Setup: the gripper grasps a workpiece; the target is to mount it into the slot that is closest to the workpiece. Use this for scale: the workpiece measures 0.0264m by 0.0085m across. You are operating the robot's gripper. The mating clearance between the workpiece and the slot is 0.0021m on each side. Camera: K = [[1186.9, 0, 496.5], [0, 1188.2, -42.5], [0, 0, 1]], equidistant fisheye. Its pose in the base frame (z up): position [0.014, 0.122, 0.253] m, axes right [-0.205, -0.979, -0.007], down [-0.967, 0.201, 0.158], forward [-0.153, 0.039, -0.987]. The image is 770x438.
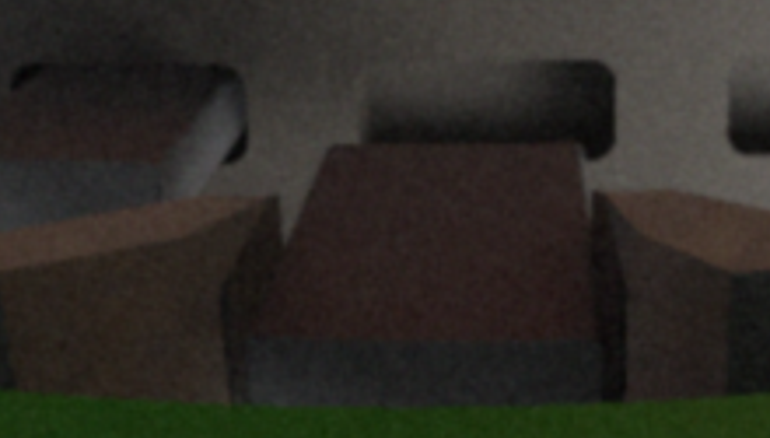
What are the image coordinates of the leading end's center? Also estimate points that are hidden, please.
(454, 181)
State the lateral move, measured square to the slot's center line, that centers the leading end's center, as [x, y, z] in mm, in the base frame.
[1.3, -3.4, 0.0]
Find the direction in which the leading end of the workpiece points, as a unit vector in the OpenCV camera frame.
[0.02, -0.21, 0.98]
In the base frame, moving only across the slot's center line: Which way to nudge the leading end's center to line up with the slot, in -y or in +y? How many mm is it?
3 mm -y
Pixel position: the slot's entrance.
(486, 113)
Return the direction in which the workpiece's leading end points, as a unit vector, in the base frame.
[0.05, -0.03, -1.00]
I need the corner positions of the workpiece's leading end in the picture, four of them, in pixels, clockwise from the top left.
(325, 143), (582, 141), (582, 217), (330, 218)
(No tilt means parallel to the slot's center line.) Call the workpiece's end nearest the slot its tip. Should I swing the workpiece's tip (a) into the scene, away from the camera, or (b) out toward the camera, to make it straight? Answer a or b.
a
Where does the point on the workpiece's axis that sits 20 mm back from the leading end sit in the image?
(441, 270)
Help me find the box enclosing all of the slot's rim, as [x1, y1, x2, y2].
[354, 58, 616, 165]
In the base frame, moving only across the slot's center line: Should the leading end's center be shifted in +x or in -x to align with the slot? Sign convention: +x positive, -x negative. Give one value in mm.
1
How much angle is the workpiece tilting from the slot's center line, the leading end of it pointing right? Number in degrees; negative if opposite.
0.7
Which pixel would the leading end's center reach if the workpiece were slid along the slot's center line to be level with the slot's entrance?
(460, 129)
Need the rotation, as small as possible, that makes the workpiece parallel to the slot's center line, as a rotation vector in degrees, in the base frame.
[2, 3, 0]
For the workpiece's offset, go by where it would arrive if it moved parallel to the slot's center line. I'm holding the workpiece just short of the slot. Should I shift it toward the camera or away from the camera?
I should shift it toward the camera.
